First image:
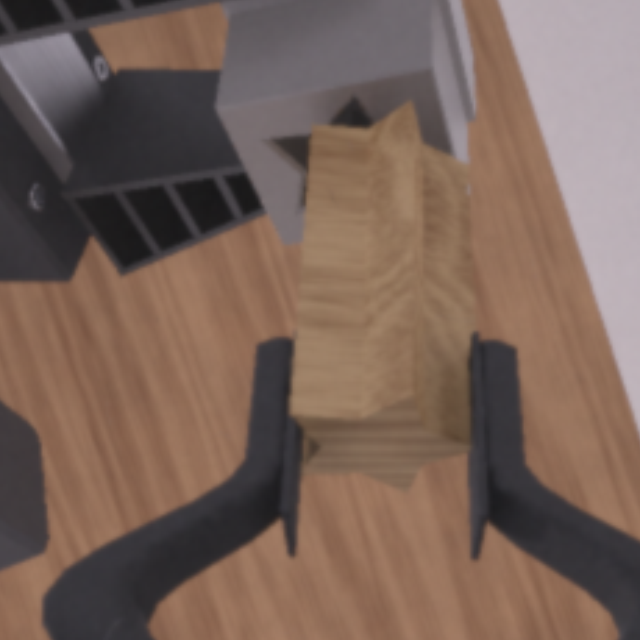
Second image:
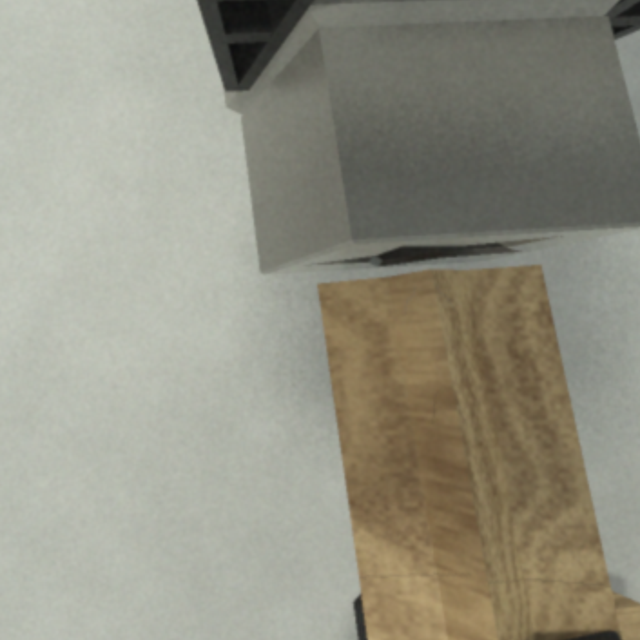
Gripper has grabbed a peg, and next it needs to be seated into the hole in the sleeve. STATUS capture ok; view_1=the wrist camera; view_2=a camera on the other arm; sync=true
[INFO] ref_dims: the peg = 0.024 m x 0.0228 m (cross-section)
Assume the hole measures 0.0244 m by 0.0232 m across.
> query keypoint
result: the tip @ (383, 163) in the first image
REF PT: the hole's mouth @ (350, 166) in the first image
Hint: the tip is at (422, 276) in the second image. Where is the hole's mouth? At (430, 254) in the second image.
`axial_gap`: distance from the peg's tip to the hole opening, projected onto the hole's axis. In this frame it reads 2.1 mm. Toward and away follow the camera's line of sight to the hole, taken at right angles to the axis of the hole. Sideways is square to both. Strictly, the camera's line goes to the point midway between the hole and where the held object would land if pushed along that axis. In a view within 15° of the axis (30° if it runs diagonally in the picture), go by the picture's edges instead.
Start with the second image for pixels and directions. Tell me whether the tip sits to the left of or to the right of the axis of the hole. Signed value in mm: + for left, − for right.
1.2

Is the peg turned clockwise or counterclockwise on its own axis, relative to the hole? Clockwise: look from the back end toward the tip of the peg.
clockwise

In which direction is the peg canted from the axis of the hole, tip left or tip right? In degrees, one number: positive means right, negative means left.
0

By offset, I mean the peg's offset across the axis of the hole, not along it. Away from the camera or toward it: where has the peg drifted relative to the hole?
Away from it

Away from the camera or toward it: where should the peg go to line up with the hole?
Toward it
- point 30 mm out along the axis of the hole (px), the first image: (343, 323)
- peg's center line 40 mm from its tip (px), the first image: (378, 387)
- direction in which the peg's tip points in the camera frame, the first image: [0.02, -0.84, 0.55]
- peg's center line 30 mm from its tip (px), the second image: (471, 554)
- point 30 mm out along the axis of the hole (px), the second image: (482, 545)
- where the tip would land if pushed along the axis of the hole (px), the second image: (419, 258)
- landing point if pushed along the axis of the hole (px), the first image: (383, 153)
